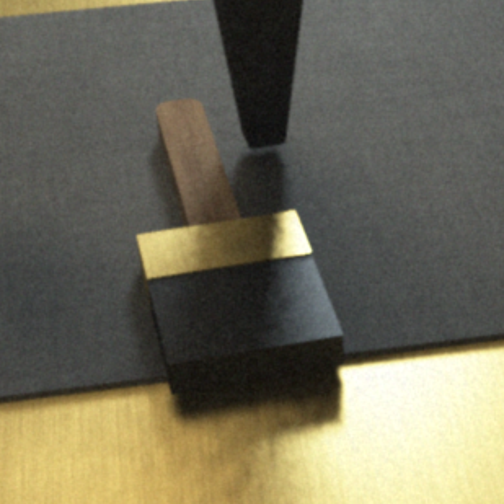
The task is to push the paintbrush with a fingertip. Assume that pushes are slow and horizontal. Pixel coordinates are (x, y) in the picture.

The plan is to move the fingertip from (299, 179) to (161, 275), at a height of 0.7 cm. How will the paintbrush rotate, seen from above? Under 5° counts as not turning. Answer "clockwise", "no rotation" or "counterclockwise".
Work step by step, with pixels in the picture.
In the picture, it goes mostly left.
The center of mass is at (221, 251).
The push's line passes above the center of mass.
Pushing left, above the center of mass, turns it counterclockwise.
Answer: counterclockwise
